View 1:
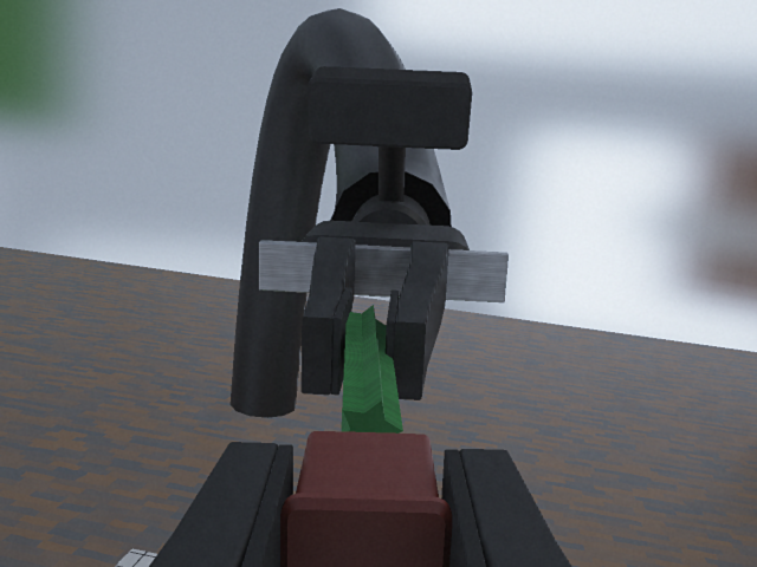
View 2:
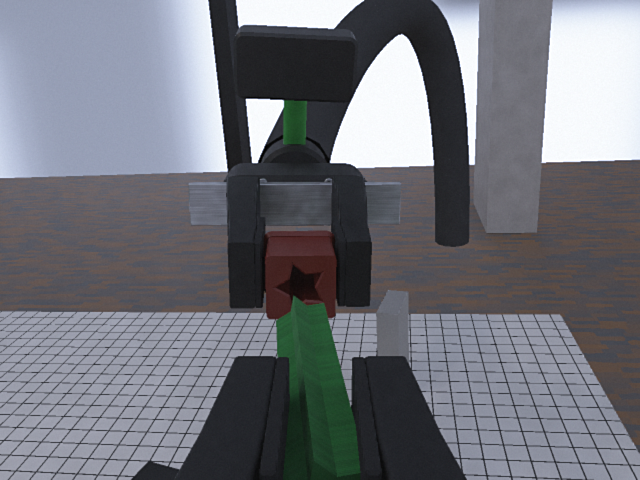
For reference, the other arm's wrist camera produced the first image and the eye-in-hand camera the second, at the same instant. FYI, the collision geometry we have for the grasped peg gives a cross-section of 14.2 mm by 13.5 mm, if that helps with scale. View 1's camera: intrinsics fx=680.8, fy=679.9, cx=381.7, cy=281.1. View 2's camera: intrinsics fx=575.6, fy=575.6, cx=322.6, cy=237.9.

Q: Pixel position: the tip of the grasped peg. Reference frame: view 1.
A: (369, 429)
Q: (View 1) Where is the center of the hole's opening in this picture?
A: (367, 485)
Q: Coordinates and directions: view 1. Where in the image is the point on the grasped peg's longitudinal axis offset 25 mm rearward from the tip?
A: (367, 383)
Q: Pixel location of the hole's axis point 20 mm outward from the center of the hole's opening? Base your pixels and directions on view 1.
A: (369, 435)
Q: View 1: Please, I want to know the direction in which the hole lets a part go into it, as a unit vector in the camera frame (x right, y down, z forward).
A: [0.00, 0.24, -0.97]
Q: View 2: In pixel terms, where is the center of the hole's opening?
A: (300, 287)
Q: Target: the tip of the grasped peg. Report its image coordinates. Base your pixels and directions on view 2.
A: (302, 318)
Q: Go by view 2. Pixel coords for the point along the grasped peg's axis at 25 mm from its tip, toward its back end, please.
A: (309, 360)
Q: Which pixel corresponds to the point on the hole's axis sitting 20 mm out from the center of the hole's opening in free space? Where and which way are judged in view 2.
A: (302, 313)
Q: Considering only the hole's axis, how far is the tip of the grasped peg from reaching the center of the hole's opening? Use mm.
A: 23.4 mm
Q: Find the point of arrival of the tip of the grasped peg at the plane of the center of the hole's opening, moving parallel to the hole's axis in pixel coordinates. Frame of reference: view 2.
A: (301, 288)
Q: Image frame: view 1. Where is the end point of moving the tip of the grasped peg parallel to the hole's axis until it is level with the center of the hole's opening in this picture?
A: (367, 486)
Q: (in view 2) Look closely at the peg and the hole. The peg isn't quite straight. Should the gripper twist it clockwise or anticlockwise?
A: clockwise
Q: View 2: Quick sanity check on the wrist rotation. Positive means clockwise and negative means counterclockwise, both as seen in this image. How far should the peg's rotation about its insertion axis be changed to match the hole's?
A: 1.8°
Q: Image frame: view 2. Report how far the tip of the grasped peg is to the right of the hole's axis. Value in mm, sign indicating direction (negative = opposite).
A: 0.0
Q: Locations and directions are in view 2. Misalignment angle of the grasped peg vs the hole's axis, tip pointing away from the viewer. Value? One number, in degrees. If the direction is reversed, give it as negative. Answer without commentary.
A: 0.7
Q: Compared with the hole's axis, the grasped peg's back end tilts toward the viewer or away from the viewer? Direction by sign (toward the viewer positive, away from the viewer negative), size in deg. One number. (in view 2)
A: 0.7
